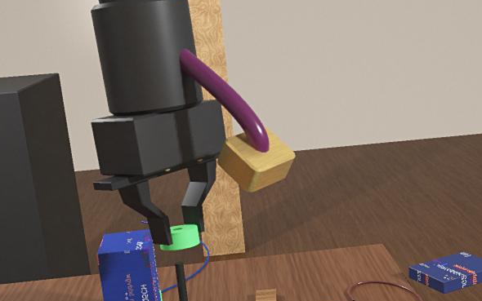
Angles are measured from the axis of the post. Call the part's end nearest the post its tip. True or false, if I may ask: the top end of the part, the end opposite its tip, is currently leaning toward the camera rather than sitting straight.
False
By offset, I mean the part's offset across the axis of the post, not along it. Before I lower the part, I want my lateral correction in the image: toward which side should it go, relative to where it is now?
The left.
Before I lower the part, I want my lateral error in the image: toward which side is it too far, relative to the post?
The right.
